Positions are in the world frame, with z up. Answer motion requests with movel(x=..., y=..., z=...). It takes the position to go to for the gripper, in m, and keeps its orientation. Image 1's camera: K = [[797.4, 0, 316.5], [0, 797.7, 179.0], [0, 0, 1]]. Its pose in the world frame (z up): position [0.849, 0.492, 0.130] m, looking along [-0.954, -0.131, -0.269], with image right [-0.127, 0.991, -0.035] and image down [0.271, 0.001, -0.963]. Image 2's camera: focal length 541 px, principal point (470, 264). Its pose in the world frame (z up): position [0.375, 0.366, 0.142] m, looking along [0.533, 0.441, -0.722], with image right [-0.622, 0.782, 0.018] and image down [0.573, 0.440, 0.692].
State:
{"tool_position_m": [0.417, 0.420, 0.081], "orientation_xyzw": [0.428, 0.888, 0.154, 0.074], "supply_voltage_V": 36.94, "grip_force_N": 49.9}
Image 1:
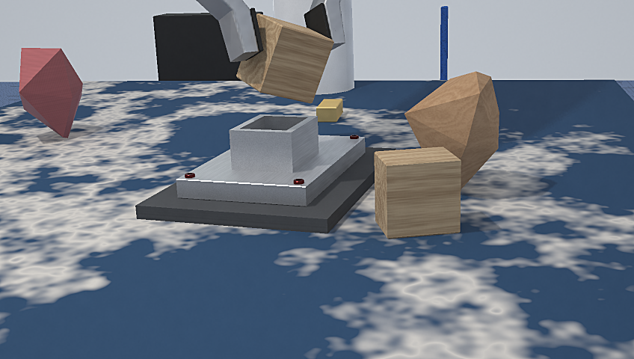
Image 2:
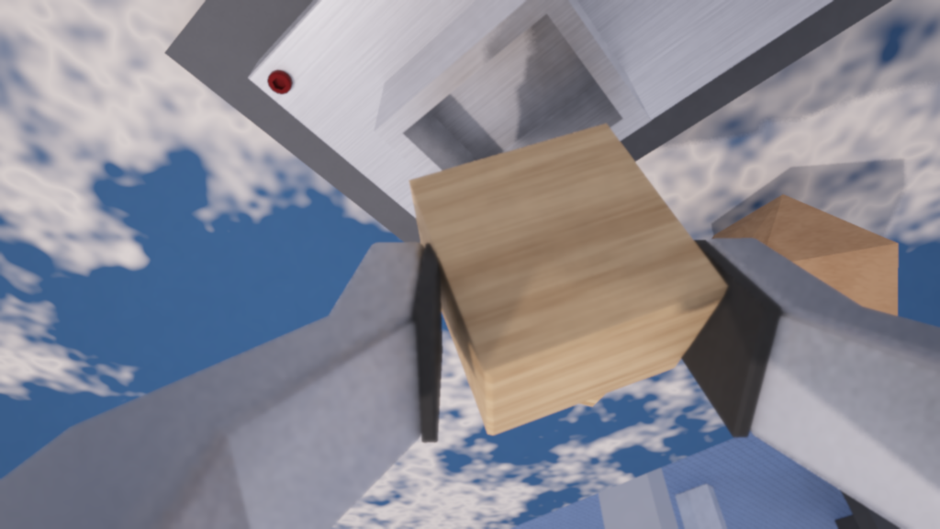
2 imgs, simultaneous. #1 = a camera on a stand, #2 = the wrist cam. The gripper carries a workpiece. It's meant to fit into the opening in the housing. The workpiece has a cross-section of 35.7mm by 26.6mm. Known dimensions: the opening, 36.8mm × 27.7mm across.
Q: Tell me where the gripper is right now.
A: [0.417, 0.420, 0.081]
